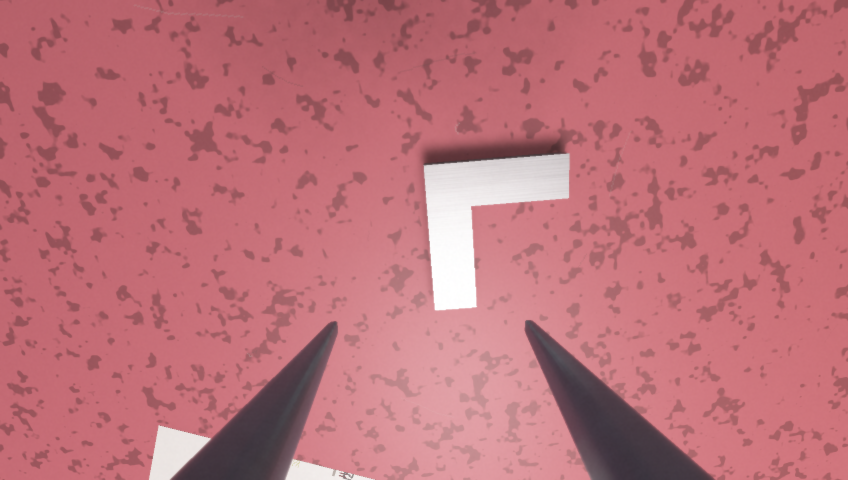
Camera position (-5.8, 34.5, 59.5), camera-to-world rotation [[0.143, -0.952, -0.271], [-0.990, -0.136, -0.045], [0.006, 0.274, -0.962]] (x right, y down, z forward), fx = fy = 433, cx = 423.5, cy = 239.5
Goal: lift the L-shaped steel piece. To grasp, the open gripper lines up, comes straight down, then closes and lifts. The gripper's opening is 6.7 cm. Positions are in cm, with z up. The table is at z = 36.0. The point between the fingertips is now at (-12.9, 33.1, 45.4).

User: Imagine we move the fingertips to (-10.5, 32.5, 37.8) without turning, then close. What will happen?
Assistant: The fingers miss it, and close on air.
